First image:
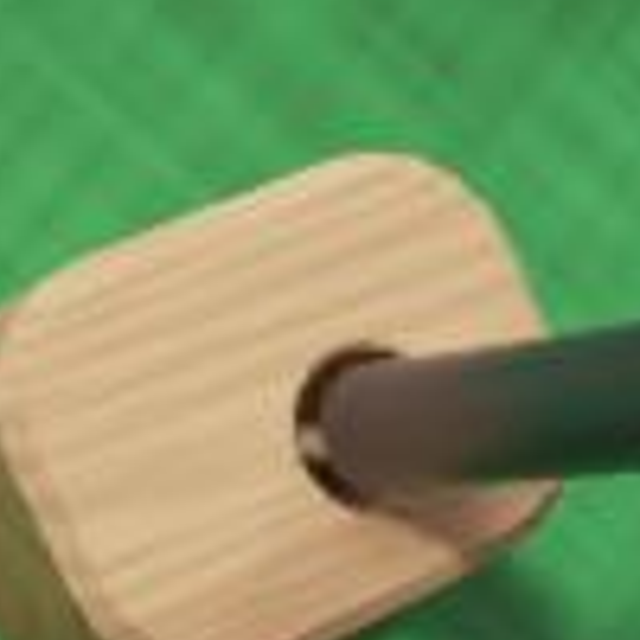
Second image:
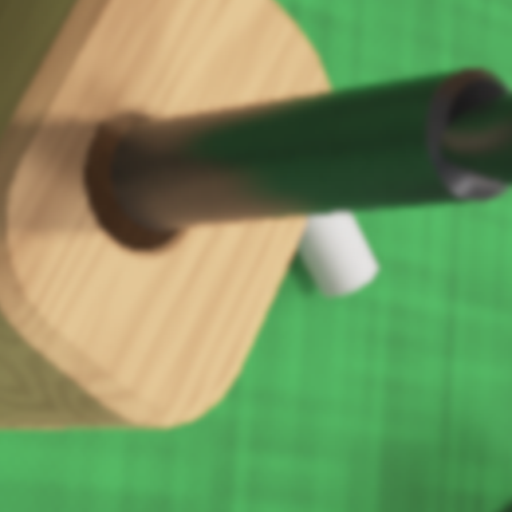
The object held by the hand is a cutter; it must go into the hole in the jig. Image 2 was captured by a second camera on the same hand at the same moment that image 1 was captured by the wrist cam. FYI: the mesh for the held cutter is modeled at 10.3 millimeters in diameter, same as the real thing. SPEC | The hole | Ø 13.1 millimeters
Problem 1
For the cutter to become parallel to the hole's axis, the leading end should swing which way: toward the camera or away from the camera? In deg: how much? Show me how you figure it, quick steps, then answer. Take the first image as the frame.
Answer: If it were straight, the cutter would be seen about 24° from end-on
It's seen about 32° from end-on
Its tail end leans 32 - 24 = 8° away from the camera, so its leading end points toward the camera
=> Away, 8°
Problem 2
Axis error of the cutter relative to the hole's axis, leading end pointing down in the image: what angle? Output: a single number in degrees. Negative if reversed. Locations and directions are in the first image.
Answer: -6
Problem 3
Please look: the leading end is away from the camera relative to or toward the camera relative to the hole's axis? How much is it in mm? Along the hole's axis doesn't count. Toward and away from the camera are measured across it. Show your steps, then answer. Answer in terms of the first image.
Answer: The first image: leading end at (370, 430), hole at (374, 429)
The second image: leading end at (152, 175), hole at (142, 181)
Let g be the gap along the axis, d the offset away from the first image's camera, and s the offset downward in the first image
s ≈ -0.1 mm
In the first image it looks -0.4 mm out along the axis: 0.41 g + 0.91 d = -0.4
In the second image it looks 1.0 mm out along the axis: 0.66 g - 0.57 d - 0.48 s = 1.0
Solving: g = 0.8 mm, d = -0.8 mm
=> Toward, 0.8 mm
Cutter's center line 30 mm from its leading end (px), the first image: (601, 402)
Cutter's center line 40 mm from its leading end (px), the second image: (434, 139)
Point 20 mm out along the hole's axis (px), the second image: (297, 160)
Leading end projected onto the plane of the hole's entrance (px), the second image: (147, 175)
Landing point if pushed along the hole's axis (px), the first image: (366, 431)
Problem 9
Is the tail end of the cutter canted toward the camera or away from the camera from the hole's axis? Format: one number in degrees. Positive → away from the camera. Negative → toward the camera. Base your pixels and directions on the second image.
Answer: -9
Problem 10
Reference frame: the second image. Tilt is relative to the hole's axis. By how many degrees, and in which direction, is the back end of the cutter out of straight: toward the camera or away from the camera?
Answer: 9°, toward the camera
